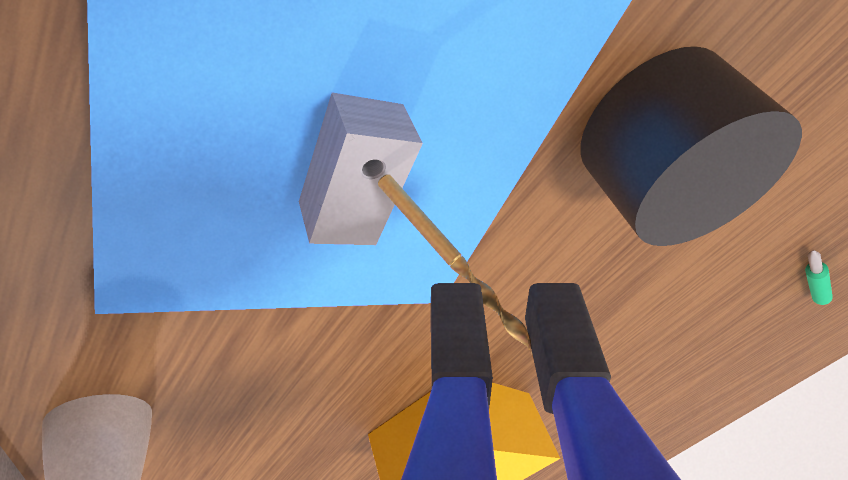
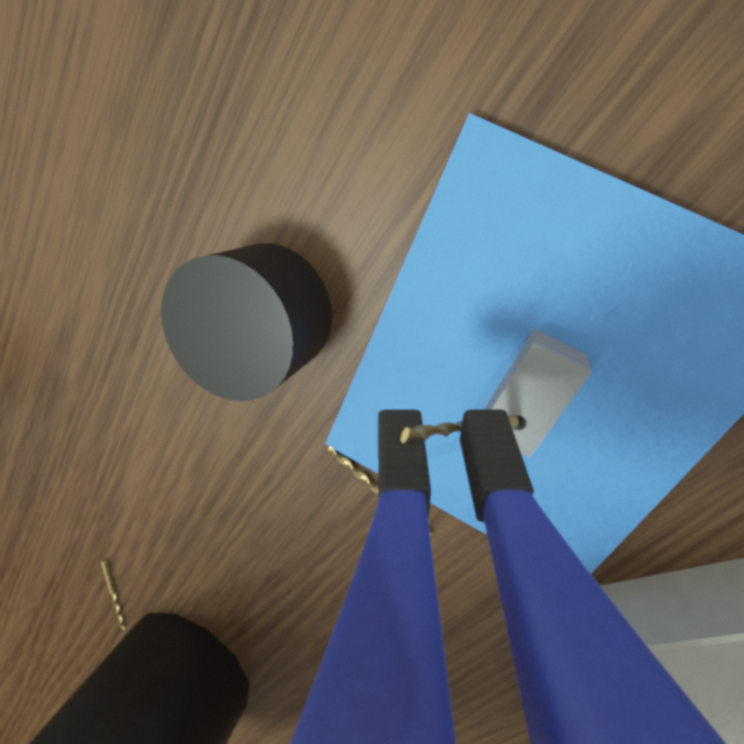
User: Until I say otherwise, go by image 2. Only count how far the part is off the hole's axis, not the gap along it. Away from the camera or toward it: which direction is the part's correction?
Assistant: Away from the camera.
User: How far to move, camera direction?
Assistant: 1.6 mm away from the camera.
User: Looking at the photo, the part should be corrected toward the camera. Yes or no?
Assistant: No
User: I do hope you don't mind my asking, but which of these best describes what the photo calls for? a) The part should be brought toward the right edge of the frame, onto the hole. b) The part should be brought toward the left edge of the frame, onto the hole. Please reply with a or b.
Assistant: a
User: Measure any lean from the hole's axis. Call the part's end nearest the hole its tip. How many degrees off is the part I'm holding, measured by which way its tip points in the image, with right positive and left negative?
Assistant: 23°
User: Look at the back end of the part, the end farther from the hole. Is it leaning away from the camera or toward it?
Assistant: Toward it
